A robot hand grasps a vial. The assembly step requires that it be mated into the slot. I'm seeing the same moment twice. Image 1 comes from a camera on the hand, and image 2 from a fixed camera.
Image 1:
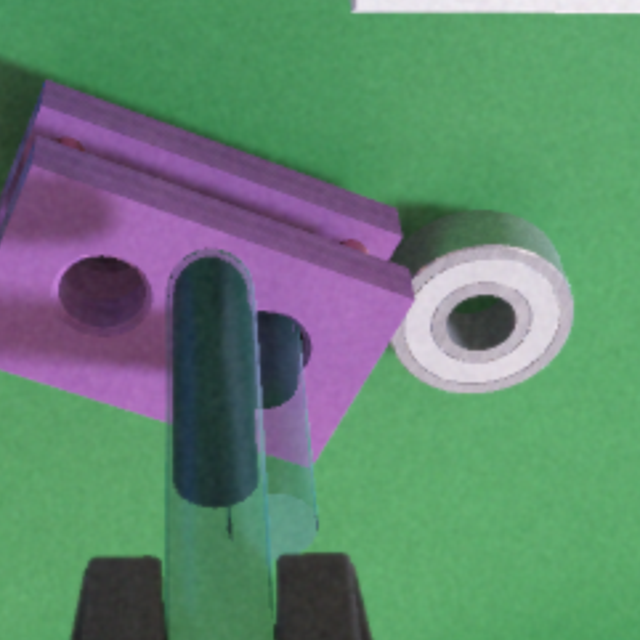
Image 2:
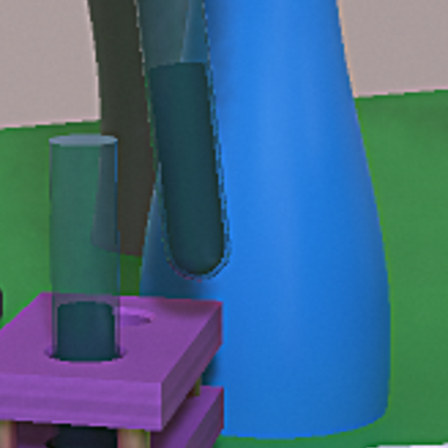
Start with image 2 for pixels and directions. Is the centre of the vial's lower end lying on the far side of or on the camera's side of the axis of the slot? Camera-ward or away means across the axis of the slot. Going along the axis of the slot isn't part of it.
camera's side

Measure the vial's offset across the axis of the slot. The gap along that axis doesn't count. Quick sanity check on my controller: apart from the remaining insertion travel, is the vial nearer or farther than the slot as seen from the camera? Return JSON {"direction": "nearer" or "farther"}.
{"direction": "nearer"}

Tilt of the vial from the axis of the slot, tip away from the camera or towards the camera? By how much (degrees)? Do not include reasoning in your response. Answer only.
away, 2°

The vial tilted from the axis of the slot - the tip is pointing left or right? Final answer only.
right

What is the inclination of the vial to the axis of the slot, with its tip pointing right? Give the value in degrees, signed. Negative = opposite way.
6

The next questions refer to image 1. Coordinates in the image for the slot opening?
[101, 296]

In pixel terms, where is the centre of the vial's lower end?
[209, 264]

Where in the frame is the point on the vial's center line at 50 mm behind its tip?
[219, 590]

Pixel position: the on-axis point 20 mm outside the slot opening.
[94, 390]

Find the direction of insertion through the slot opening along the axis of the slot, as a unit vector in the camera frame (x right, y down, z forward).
[0.00, -0.62, 0.79]

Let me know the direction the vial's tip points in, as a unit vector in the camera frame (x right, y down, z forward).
[-0.01, -0.70, 0.72]

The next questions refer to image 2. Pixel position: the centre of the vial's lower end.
[200, 278]

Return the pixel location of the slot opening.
[117, 316]

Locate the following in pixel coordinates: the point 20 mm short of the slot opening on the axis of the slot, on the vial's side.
[116, 202]

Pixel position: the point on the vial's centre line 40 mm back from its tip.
[174, 39]

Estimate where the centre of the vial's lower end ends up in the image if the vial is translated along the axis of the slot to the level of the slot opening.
[201, 334]

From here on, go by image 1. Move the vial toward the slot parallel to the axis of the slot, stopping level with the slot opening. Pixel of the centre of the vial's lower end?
[208, 223]

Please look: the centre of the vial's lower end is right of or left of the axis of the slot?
right

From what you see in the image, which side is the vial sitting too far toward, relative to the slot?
The right
